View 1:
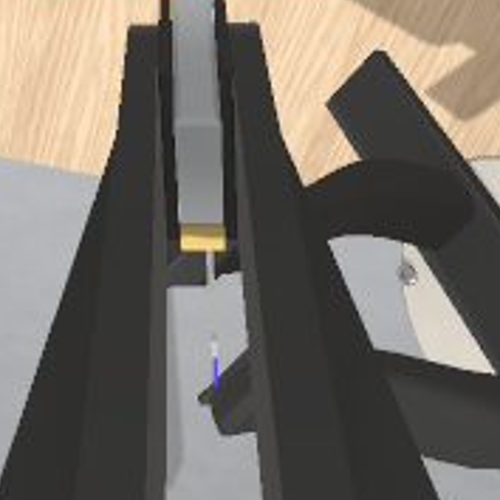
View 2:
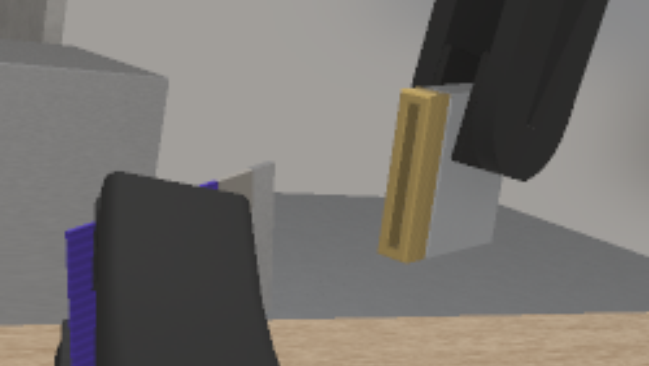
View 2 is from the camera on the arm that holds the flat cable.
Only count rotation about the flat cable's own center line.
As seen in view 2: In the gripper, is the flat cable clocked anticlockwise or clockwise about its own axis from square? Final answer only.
anticlockwise
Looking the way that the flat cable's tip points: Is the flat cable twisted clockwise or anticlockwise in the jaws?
anticlockwise
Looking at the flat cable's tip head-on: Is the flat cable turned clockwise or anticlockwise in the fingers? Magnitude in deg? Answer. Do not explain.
clockwise, 22 degrees
